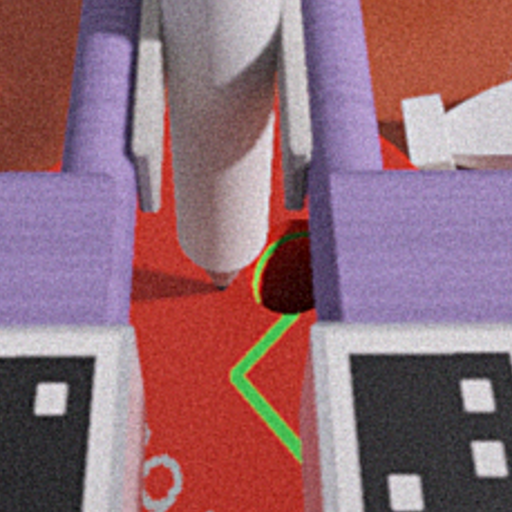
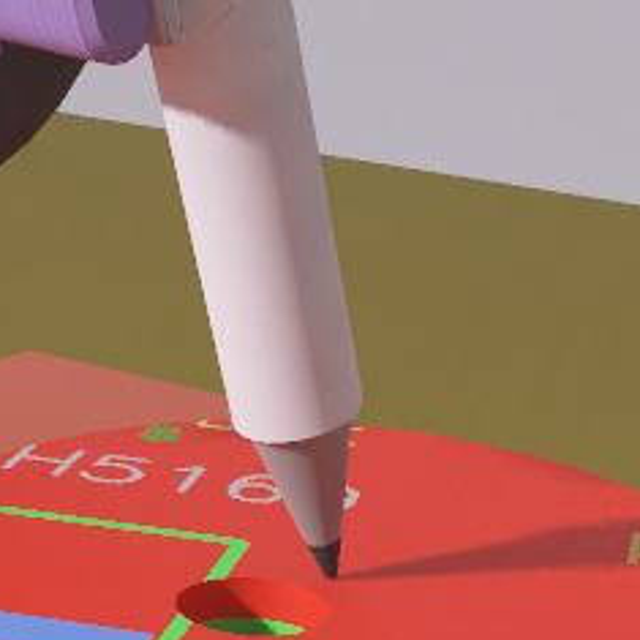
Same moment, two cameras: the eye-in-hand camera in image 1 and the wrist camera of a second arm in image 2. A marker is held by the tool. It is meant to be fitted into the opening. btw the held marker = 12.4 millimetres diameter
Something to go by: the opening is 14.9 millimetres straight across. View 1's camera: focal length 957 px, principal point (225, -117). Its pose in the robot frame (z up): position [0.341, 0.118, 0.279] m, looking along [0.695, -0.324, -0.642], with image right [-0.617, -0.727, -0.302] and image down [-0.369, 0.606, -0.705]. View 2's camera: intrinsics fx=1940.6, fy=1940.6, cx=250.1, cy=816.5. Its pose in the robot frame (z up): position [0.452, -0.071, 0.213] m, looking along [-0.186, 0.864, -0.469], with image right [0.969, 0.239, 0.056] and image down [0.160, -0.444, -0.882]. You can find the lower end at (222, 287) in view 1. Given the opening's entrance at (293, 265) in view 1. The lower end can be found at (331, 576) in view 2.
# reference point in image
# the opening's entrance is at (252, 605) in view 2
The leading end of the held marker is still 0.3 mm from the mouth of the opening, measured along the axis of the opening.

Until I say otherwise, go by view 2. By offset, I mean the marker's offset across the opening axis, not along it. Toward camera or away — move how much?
9 mm toward the camera.
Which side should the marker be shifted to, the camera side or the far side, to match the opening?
The camera side, 9 mm.
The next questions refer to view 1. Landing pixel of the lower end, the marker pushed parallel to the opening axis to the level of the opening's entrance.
(222, 288)
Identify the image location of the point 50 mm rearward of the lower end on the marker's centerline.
(221, 94)
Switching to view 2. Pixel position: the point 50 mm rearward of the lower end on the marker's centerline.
(229, 72)
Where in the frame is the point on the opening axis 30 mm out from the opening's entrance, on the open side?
(271, 290)
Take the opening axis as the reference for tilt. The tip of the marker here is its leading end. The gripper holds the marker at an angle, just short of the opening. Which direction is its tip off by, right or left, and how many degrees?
Right, 14 degrees
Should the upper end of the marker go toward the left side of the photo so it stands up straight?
No
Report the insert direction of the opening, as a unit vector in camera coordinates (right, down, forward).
[-0.06, 0.88, 0.47]
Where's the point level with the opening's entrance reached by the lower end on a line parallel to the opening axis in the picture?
(331, 579)
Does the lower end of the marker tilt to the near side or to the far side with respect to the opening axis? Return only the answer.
far side
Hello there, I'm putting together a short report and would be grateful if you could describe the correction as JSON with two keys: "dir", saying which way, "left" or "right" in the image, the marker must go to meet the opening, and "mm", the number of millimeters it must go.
{"dir": "left", "mm": 7}
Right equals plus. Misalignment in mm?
7 mm
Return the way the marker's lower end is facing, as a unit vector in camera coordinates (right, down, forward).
[0.20, 0.77, 0.60]
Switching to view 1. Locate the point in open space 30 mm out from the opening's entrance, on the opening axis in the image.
(234, 162)
